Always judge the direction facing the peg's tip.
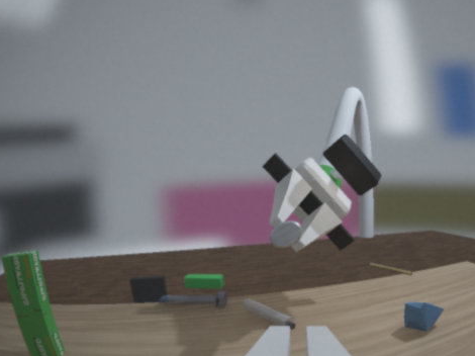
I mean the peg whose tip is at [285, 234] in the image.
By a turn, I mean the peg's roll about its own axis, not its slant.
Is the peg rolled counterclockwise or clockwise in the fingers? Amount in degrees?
15° clockwise
